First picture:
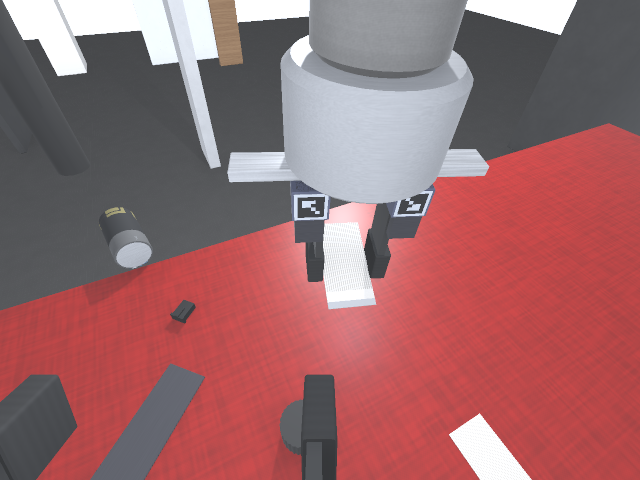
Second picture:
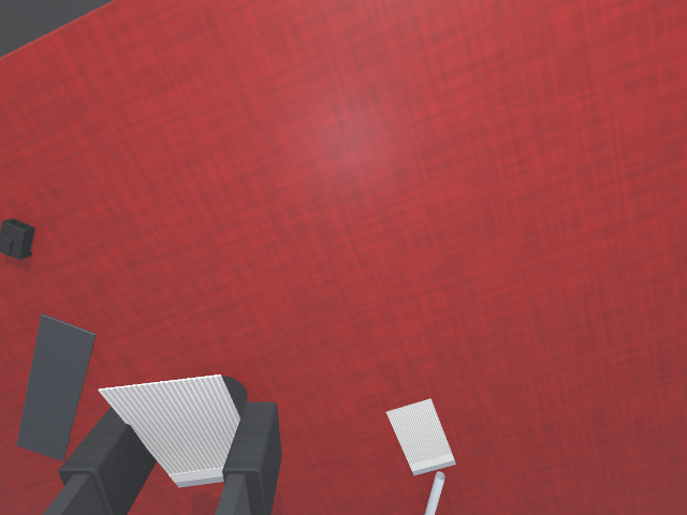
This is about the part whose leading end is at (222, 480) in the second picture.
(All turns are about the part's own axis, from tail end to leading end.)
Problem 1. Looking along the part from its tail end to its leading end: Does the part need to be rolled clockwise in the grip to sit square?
yes
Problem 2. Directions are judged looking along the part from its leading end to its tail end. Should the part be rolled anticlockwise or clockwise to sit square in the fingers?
anticlockwise
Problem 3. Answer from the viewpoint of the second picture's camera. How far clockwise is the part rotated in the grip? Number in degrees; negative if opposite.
-6
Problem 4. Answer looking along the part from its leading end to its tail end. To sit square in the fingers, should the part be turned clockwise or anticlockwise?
anticlockwise
